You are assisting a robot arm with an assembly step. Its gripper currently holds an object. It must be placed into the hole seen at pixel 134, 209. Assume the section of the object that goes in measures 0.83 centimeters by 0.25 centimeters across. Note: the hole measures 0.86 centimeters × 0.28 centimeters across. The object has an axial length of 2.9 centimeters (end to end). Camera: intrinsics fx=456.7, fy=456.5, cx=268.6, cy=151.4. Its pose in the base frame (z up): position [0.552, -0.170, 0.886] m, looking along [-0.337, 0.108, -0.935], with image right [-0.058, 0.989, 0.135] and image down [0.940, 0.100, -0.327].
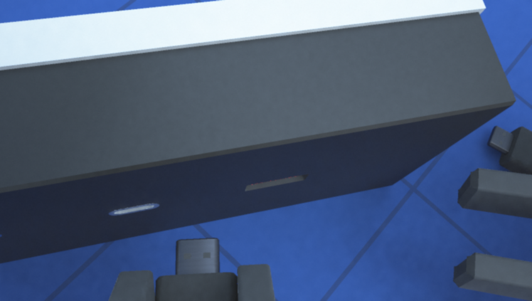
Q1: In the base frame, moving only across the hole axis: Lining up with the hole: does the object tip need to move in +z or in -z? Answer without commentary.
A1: -z
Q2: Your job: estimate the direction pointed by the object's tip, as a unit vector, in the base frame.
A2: [-0.99, -0.11, -0.09]
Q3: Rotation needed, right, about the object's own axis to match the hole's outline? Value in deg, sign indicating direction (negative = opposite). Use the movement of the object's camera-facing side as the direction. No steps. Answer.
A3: 4
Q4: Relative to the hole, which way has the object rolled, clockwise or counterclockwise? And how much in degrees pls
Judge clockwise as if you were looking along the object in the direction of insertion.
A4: Counterclockwise, 4 degrees
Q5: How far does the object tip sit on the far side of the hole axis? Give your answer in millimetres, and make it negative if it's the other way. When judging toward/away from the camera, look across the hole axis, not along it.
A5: -13.3
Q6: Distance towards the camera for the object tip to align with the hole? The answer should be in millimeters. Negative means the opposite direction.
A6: -13.3
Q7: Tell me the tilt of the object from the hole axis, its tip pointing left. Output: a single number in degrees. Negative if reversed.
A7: -10
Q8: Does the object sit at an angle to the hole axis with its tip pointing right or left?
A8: Right
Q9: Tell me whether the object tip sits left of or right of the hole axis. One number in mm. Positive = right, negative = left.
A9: 11.6
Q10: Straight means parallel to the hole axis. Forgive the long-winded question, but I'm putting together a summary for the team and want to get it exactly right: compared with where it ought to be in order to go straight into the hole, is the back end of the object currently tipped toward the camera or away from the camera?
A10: Toward
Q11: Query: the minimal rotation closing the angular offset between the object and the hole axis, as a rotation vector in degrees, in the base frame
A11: [-1, 5, 10]
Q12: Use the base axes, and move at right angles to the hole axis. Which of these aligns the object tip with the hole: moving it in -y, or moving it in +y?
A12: -y
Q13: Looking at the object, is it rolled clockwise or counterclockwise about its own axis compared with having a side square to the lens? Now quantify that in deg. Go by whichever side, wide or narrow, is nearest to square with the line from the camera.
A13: Counterclockwise, 5 degrees
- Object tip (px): (197, 239)
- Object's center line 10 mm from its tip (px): (197, 293)
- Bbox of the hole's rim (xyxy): [114, 205, 154, 213]
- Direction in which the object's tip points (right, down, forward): [-0.06, -0.91, 0.41]
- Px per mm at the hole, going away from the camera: 1.1
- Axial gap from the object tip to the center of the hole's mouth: 11.3 mm
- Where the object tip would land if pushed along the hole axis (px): (187, 184)
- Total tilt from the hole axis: 11 degrees
